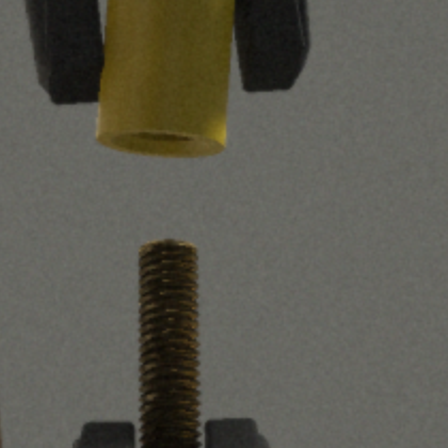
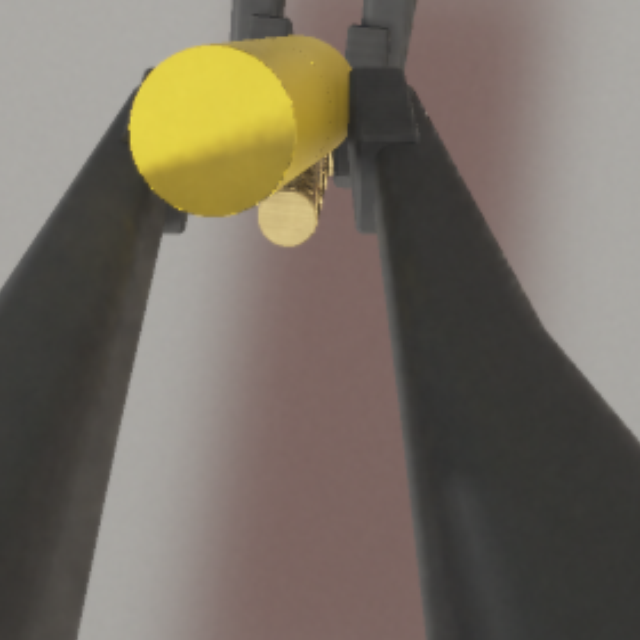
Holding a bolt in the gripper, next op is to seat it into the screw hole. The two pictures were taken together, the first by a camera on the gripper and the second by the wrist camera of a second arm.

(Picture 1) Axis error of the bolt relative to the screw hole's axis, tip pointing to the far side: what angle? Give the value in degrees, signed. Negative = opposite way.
11.6

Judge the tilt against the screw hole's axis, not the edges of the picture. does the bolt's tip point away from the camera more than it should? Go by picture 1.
yes

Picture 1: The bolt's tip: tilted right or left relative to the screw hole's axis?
Left

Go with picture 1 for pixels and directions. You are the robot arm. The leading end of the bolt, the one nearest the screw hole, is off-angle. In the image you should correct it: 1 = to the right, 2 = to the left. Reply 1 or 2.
1

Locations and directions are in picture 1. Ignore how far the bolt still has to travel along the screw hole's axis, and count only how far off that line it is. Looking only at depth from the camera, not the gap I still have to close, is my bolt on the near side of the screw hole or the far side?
It's on the far side.

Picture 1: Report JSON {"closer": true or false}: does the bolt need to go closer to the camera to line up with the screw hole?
{"closer": true}
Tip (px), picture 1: (168, 248)
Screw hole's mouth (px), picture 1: (160, 144)
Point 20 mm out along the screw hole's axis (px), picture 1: (147, 312)
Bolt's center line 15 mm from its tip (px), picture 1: (169, 361)
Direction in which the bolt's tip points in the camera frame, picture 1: [-0.02, -0.94, 0.33]
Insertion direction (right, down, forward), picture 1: [0.07, -0.99, 0.14]
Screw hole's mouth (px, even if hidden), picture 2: (297, 97)
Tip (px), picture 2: (287, 218)
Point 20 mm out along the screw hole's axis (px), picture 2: (320, 88)
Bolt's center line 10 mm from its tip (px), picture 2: (294, 192)
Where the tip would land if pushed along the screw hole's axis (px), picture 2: (273, 231)
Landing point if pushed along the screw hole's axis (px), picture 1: (173, 171)
